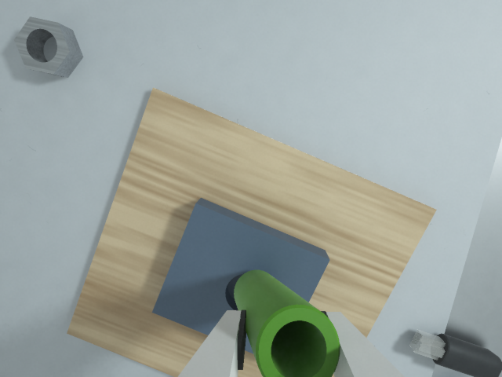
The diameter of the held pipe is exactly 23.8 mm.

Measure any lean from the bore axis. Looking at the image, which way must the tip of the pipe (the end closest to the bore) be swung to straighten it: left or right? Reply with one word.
right
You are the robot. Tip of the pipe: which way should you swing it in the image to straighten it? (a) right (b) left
a
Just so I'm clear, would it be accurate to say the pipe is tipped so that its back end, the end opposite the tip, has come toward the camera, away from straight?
Yes
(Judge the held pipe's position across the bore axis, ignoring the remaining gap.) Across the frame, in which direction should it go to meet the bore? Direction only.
left
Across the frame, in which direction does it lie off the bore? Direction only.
right
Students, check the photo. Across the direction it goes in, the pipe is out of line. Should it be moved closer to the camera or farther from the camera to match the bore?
Farther
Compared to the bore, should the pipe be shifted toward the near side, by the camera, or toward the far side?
Toward the far side, 5.3 mm.
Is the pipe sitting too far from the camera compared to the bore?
No
